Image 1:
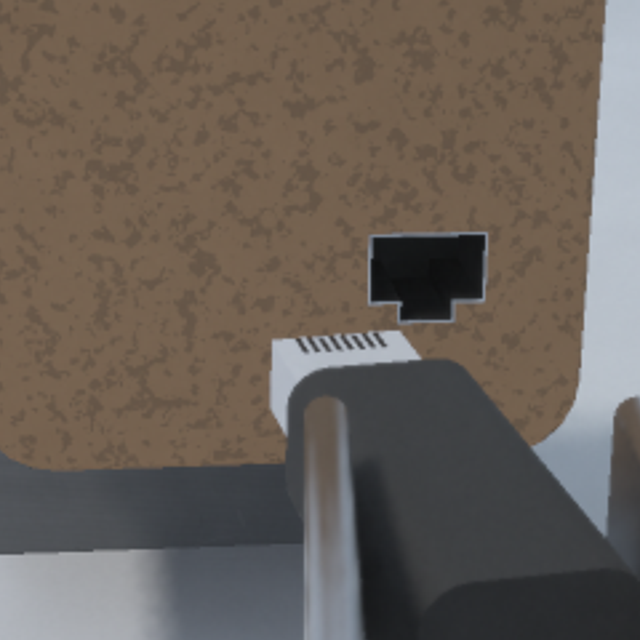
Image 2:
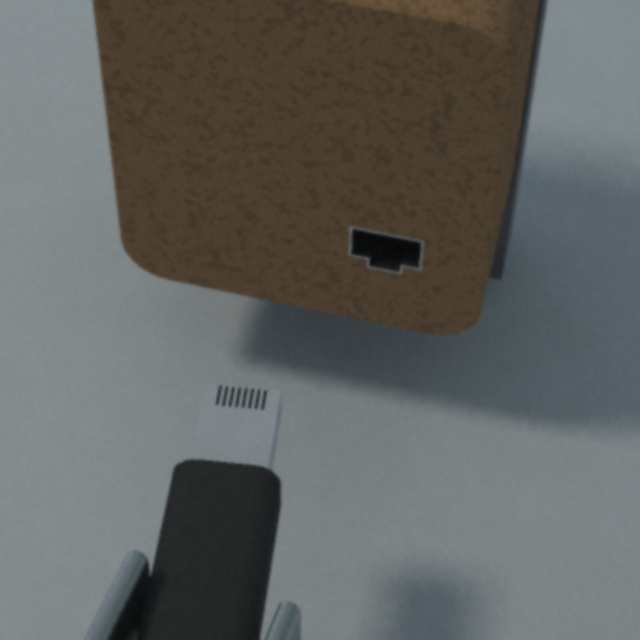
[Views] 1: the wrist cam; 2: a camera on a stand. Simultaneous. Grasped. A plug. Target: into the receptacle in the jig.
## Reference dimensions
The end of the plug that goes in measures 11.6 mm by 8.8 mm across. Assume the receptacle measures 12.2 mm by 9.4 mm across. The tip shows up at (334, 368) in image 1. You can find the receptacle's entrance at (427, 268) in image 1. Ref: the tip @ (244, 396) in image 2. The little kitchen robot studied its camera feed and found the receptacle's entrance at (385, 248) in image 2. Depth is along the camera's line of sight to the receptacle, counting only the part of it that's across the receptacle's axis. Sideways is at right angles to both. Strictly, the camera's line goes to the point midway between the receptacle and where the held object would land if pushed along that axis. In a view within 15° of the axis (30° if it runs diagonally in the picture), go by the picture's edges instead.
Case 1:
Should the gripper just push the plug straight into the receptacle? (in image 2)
No. Swing the plug's back end 7° to the left, pivoting on its tip. Shift the plug 15 mm to the right. Then slide it straight in.
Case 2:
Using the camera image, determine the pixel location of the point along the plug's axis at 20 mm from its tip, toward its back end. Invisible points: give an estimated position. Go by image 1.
(395, 460)
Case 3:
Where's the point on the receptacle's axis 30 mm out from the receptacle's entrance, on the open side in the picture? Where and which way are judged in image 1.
(480, 364)
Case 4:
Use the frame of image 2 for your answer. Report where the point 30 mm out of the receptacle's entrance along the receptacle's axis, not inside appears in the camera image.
(344, 391)
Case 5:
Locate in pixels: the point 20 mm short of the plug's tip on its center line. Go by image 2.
(222, 514)
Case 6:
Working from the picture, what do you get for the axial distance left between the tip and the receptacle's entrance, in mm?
36
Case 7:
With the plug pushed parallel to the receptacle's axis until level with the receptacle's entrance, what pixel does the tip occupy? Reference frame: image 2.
(304, 223)
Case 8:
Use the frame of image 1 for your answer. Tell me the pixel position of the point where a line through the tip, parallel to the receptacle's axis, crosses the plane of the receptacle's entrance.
(292, 250)
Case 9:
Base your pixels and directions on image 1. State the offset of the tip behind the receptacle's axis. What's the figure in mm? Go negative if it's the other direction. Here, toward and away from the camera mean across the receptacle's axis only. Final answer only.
-8
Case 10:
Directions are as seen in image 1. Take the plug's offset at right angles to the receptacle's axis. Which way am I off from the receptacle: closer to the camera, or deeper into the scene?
Closer to the camera.
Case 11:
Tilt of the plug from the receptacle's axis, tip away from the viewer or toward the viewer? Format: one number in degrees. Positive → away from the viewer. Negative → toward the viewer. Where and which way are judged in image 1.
-5
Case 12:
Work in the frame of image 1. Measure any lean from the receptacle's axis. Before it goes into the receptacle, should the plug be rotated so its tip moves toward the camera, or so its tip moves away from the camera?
It should be rotated so its tip moves away from the camera.
